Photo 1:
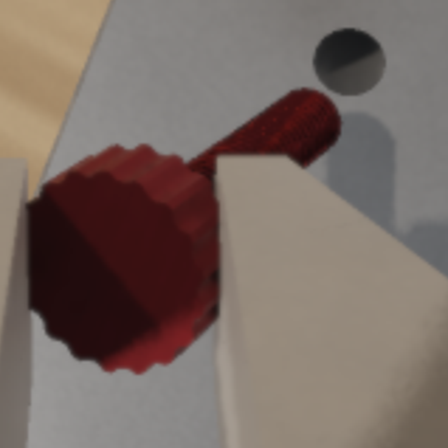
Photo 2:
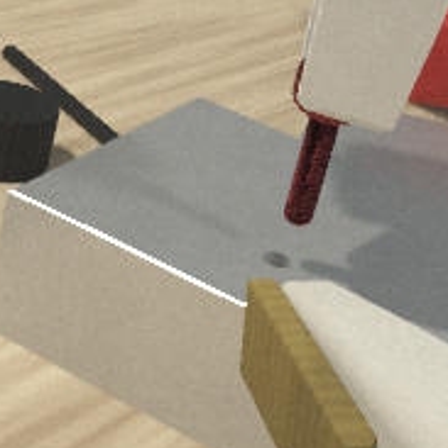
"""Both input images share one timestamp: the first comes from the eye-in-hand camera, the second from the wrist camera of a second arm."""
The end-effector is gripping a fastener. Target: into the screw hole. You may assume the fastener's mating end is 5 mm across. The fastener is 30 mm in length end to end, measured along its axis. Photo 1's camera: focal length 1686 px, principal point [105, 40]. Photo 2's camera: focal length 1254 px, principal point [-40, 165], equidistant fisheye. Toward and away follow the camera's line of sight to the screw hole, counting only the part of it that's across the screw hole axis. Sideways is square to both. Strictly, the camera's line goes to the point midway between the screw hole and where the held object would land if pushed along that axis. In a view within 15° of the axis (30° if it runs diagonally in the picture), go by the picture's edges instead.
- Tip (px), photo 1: [309, 120]
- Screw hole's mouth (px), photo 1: [349, 62]
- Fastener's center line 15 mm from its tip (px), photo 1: [218, 188]
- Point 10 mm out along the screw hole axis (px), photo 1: [340, 111]
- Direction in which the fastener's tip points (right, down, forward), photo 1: [0.48, -0.24, 0.84]
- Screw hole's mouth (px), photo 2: [276, 259]
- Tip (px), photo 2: [297, 216]
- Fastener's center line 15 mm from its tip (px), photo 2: [317, 148]
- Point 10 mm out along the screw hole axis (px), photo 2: [293, 208]
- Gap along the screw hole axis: 9.8 mm
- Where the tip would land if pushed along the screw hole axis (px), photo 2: [281, 266]
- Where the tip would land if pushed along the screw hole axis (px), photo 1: [320, 72]

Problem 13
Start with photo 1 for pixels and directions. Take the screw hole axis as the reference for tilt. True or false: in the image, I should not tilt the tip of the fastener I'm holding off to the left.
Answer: False

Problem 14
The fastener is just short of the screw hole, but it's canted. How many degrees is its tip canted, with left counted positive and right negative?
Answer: -18°

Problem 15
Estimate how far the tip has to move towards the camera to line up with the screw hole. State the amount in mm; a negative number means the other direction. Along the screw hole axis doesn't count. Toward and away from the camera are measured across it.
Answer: 1.2

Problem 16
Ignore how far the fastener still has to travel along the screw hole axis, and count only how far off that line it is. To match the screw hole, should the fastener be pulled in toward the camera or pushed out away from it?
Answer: Pulled in

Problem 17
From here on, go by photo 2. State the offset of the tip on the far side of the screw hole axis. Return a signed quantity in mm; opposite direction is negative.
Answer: -2.0

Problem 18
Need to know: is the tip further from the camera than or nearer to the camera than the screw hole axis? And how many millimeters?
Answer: 2.0 mm nearer
